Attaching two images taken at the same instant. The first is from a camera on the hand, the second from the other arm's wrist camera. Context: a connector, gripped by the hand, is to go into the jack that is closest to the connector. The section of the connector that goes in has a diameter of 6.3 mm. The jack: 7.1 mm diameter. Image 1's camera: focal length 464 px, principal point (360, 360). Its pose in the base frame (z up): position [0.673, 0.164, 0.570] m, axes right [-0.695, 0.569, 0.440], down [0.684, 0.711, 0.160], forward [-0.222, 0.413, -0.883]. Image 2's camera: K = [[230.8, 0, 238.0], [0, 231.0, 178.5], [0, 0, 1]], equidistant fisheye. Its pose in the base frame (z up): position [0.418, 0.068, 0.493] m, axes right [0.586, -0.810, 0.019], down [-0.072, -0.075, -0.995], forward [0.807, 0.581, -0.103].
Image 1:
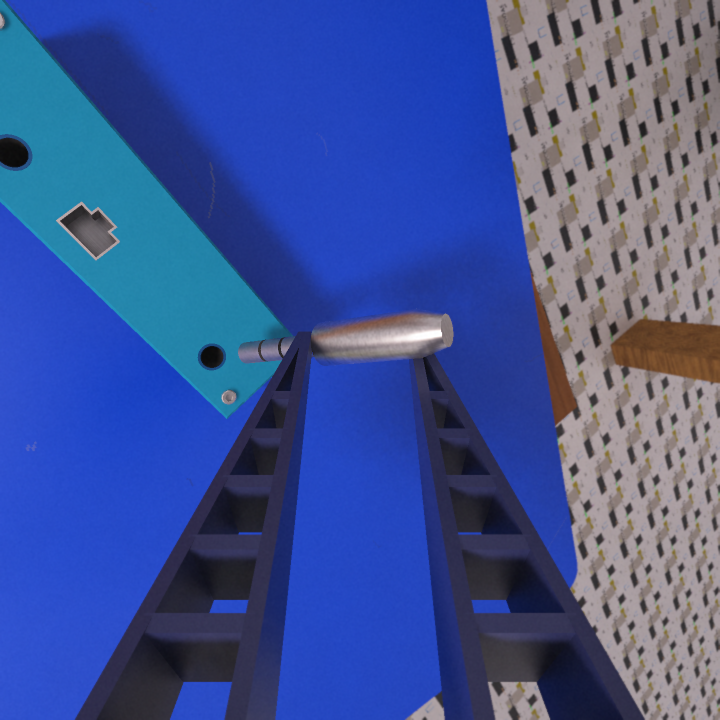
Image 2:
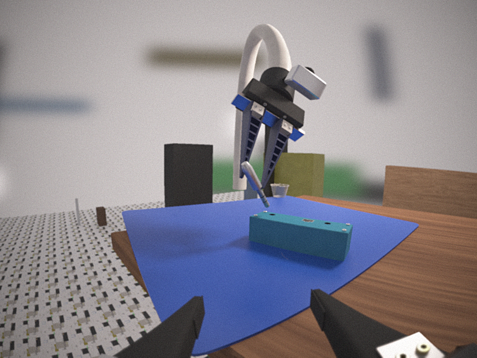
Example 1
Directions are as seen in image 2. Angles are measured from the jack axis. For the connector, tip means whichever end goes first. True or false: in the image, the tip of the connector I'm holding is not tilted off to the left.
True
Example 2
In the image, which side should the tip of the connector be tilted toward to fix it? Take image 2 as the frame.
Left
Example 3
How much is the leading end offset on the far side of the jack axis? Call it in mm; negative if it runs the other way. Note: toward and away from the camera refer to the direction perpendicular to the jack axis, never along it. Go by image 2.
-5.2
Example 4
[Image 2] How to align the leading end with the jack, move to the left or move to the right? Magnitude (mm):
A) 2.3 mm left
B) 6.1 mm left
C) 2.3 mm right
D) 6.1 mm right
D
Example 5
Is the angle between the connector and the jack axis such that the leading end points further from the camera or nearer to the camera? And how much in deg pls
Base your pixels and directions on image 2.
Further, 24°
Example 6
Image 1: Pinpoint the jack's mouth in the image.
(212, 356)
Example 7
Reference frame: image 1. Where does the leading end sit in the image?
(243, 353)
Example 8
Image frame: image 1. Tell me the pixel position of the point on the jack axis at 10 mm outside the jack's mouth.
(217, 362)
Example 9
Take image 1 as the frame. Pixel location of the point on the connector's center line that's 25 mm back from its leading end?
(309, 345)
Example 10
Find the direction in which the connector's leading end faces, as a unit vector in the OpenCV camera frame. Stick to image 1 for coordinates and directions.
[-0.85, 0.07, 0.53]
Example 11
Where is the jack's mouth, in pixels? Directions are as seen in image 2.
(272, 214)
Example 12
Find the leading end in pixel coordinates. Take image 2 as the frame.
(267, 206)
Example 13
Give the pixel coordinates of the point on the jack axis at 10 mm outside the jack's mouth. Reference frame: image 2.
(272, 206)
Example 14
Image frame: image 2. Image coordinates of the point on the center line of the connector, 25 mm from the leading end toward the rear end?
(259, 190)
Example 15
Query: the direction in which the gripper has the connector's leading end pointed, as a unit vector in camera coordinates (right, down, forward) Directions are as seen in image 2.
[0.46, 0.80, 0.38]
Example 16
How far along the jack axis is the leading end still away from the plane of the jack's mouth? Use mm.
11.4 mm
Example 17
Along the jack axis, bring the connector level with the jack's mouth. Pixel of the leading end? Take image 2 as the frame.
(267, 215)
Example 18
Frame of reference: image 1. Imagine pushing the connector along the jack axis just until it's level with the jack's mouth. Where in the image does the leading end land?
(236, 348)
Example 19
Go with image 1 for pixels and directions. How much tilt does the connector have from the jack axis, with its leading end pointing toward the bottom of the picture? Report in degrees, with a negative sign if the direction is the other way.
+10
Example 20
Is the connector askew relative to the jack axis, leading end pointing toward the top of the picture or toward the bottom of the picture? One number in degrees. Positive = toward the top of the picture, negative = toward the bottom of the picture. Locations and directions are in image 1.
-10
